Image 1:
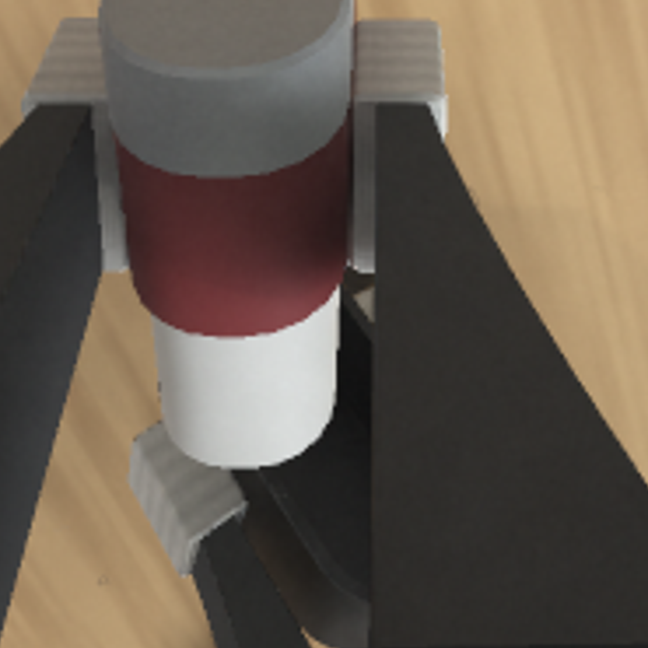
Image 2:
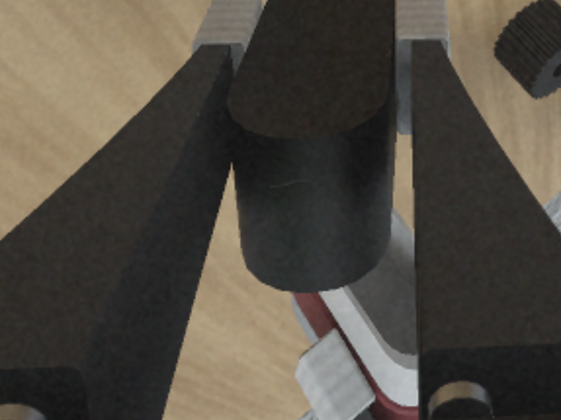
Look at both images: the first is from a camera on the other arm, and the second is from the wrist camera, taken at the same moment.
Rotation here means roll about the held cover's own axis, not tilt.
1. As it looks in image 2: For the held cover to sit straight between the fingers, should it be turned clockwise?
No
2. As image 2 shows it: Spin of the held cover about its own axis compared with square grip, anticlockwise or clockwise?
Clockwise
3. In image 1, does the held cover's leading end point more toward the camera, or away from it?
Toward
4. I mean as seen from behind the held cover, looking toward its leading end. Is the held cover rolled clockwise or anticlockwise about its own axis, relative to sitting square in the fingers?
Clockwise
